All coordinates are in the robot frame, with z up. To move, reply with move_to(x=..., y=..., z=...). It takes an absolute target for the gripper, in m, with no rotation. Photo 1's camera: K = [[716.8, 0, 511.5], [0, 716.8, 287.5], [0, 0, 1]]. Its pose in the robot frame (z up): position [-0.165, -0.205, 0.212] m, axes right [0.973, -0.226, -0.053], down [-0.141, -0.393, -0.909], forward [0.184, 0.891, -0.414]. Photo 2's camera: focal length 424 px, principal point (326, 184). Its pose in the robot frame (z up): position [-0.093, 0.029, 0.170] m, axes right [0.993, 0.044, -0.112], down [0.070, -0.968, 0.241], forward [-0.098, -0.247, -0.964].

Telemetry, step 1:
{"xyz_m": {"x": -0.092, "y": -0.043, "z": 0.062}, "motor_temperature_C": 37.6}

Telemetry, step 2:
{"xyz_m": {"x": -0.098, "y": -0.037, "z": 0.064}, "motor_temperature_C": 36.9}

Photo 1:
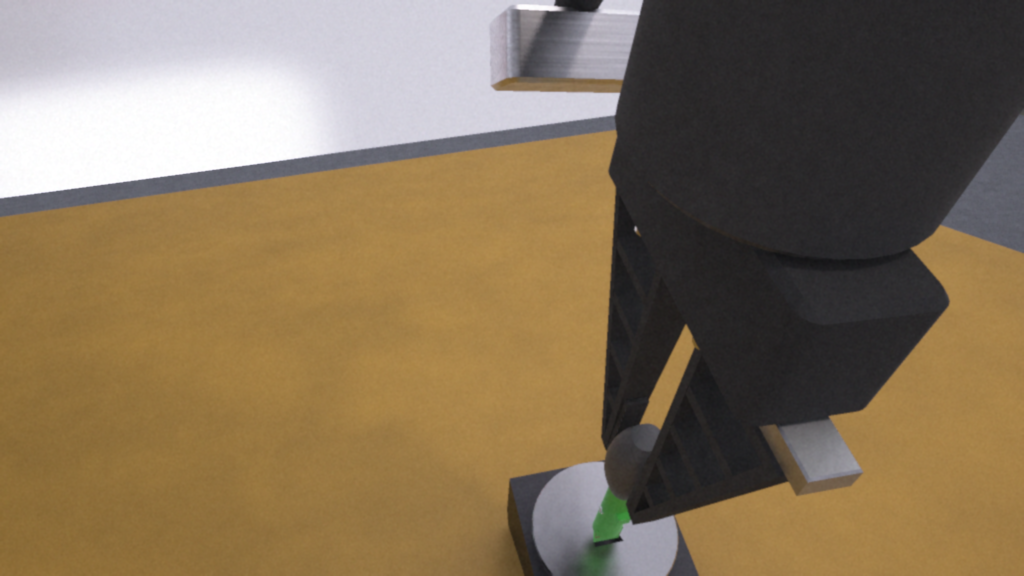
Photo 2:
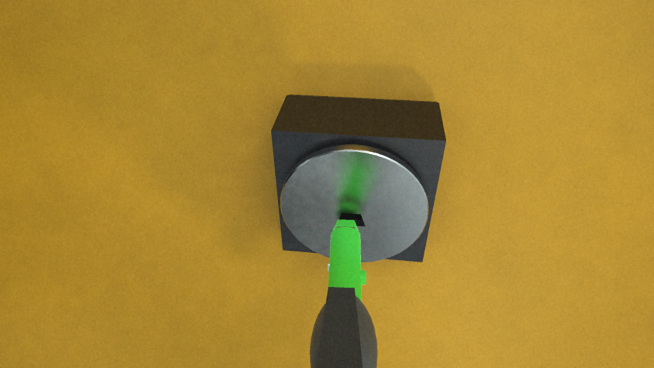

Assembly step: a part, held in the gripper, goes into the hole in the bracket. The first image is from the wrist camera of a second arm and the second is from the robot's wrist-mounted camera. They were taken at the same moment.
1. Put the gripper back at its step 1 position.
move_to(x=-0.092, y=-0.043, z=0.062)

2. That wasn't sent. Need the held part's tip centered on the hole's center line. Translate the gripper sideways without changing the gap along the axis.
move_to(x=-0.096, y=-0.037, z=0.064)

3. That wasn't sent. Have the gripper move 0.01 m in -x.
move_to(x=-0.108, y=-0.037, z=0.064)
